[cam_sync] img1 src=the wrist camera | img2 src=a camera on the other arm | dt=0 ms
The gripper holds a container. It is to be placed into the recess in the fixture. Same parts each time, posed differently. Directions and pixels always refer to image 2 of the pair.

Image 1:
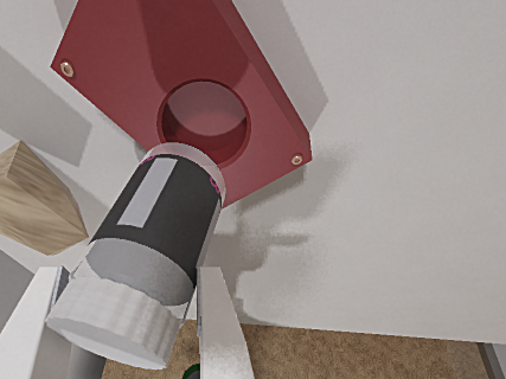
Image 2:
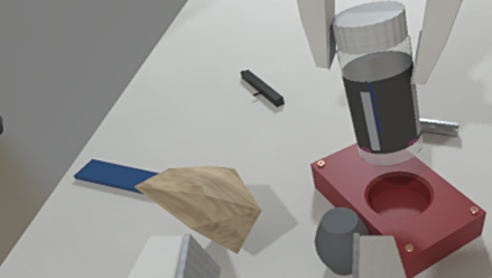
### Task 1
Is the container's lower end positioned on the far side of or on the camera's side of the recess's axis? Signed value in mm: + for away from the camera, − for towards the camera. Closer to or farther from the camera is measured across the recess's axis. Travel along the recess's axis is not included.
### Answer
0.2
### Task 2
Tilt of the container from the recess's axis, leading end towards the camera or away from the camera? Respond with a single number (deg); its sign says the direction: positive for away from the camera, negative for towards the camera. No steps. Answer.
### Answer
-6.4
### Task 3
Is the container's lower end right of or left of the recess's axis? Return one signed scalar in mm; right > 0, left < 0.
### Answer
-4.9

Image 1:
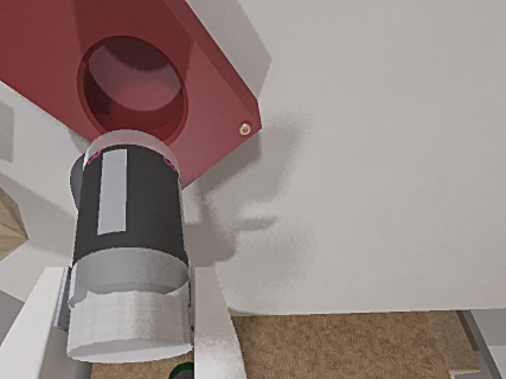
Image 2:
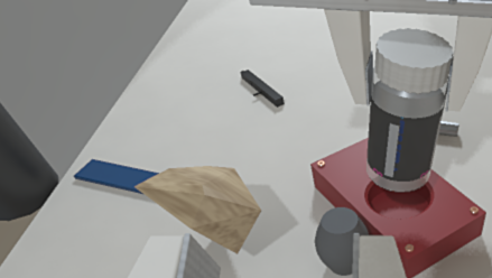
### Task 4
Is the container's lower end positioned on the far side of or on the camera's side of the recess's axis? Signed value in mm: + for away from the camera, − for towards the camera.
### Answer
-10.0
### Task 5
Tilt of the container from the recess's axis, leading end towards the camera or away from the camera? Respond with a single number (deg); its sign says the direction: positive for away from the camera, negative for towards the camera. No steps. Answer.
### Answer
1.5
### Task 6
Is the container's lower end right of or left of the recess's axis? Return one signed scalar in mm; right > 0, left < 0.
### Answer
-0.9

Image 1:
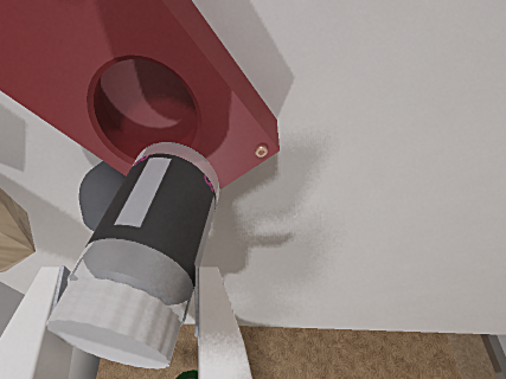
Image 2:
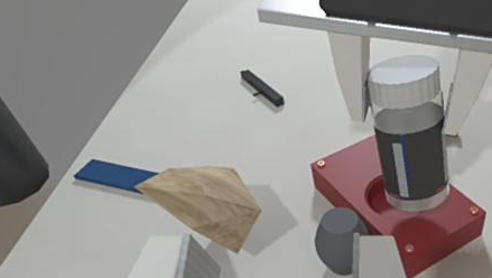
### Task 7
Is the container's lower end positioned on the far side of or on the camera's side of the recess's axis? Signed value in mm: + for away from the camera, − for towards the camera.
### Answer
-16.6
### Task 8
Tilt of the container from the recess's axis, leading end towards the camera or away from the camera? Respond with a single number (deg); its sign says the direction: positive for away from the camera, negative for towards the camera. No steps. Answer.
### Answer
-7.3
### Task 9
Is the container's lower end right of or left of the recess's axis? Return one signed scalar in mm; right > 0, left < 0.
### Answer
11.5
